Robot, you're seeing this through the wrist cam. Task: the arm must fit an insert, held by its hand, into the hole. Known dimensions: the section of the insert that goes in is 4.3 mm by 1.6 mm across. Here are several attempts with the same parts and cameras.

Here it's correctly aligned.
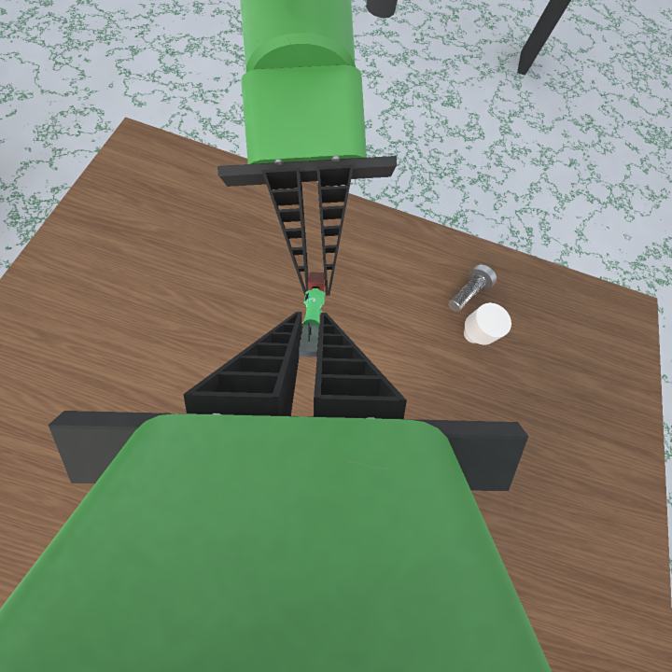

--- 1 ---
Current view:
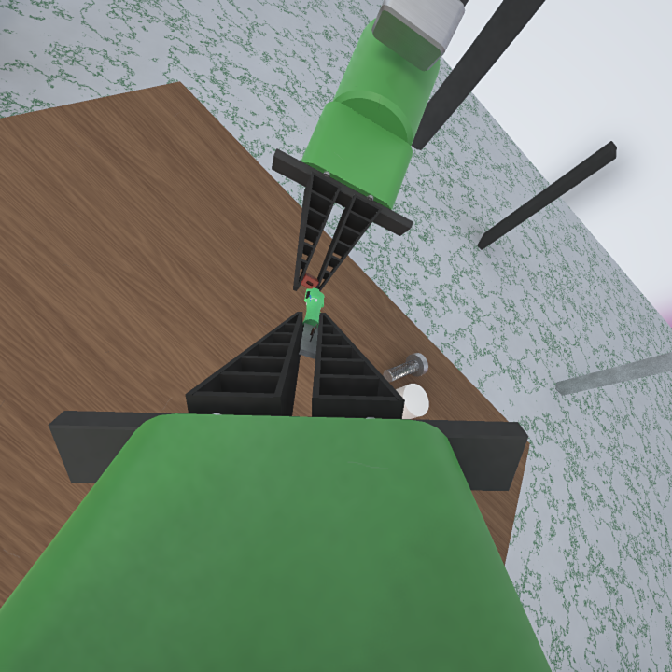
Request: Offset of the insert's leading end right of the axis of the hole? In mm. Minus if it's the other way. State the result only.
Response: 3
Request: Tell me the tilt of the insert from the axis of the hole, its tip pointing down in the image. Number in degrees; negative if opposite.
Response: -10
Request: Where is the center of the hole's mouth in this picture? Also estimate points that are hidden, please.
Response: [309, 283]
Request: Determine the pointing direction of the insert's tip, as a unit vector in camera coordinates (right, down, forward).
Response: [-0.02, -0.43, 0.90]

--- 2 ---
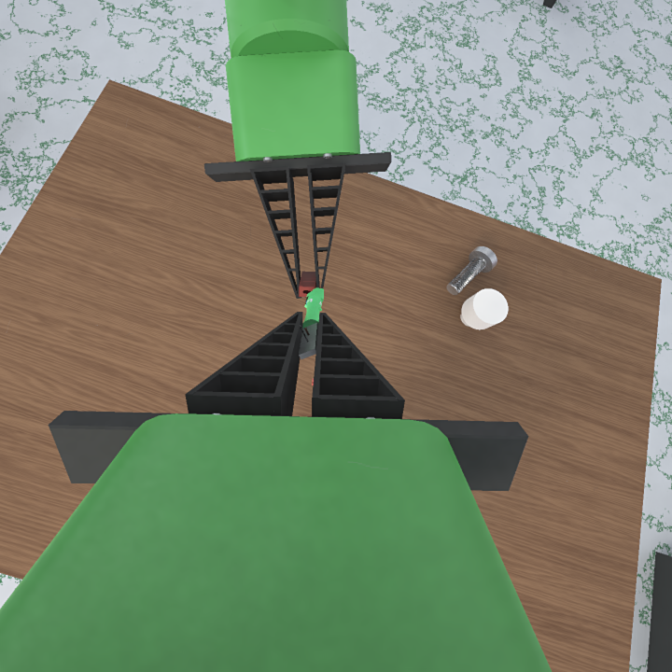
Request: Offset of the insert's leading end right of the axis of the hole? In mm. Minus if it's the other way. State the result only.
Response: 5
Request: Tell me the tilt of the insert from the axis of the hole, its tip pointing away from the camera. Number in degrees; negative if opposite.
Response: 7
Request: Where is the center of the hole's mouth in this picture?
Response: [307, 292]
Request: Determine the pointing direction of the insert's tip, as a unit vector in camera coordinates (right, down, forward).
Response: [-0.02, -0.43, 0.90]

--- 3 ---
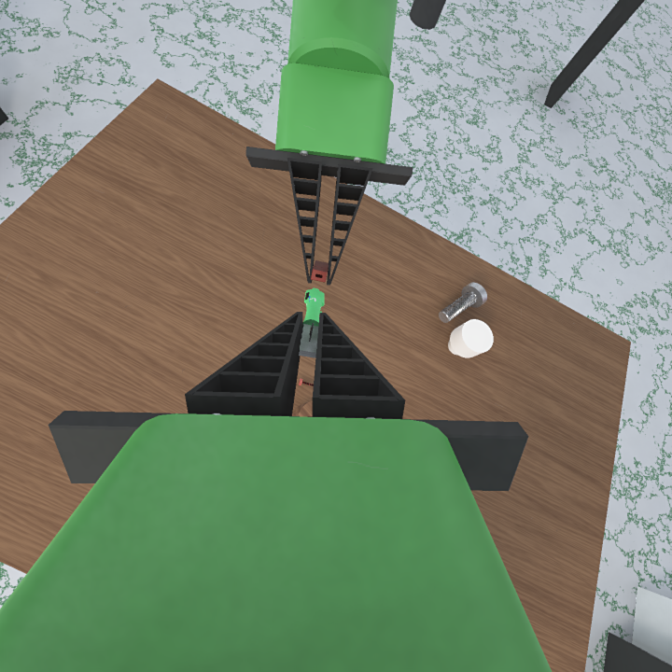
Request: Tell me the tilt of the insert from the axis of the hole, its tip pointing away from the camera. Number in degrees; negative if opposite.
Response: 1
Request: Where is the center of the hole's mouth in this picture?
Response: [318, 276]
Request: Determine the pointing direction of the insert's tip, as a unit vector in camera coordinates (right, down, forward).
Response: [-0.02, -0.43, 0.90]

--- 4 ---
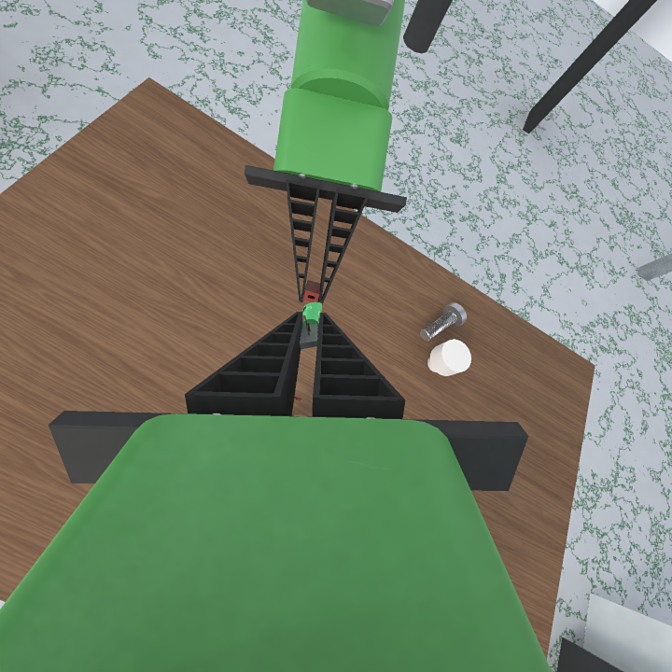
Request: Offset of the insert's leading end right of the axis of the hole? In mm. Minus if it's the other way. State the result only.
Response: 2
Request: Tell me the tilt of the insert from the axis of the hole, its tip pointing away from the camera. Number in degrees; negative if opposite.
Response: 9
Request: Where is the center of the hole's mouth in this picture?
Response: [311, 297]
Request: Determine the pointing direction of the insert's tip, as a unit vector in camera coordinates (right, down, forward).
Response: [-0.05, -0.28, 0.96]

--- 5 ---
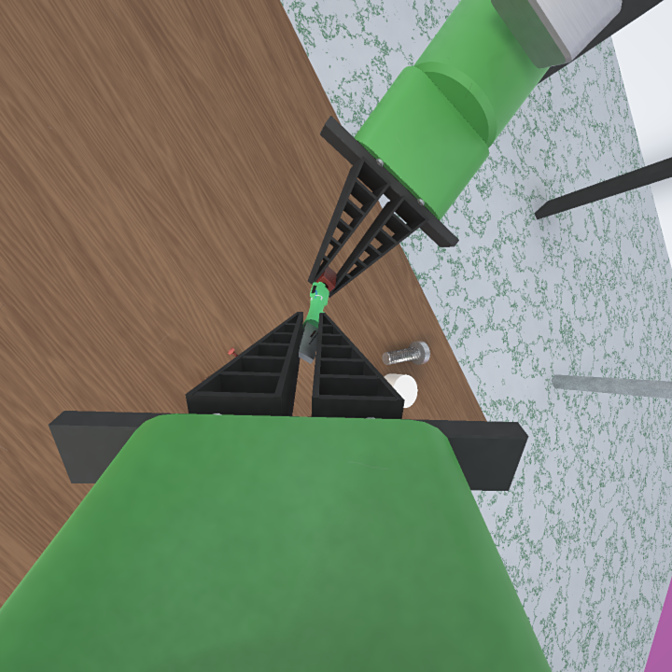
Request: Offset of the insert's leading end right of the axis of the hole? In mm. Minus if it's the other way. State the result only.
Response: -2
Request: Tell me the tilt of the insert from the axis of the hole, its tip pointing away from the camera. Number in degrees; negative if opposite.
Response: 0
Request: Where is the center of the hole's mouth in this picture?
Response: [325, 285]
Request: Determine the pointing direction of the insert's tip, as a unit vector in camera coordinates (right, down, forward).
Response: [0.05, -0.48, 0.88]

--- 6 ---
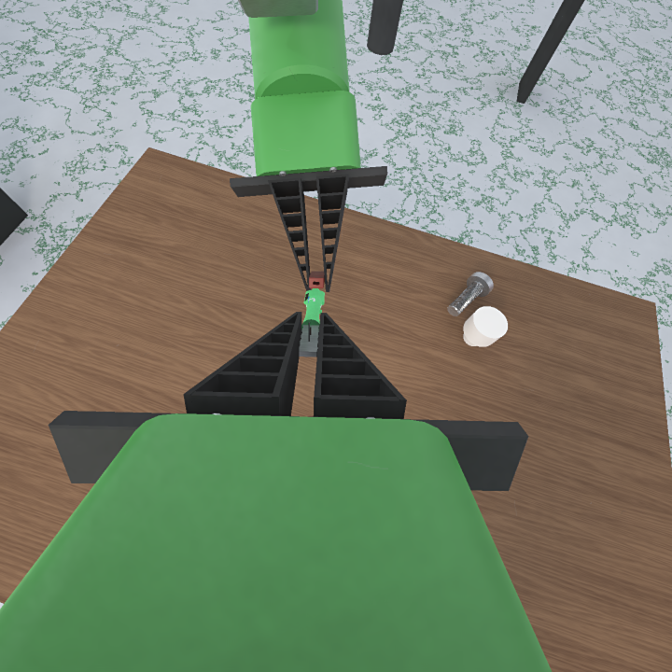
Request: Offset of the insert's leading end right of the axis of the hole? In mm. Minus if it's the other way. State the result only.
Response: 1
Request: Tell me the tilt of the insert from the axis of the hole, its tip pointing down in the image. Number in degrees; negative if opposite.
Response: -4
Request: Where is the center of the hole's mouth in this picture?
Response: [316, 283]
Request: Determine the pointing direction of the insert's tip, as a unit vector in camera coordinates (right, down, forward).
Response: [-0.02, -0.43, 0.90]

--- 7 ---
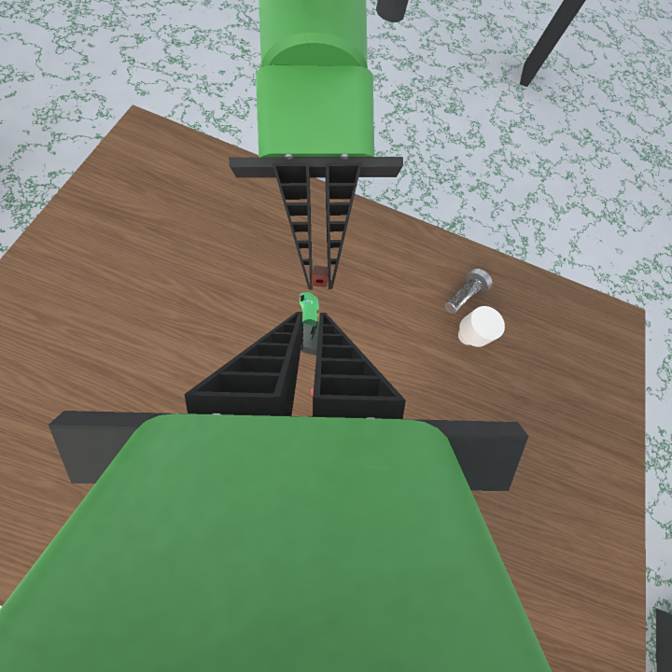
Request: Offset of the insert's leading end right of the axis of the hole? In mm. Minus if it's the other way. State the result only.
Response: -5
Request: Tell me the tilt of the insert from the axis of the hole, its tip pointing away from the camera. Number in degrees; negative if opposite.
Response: 3
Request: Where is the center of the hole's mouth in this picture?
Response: [319, 281]
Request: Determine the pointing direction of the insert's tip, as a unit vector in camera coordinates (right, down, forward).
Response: [-0.08, -0.38, 0.92]
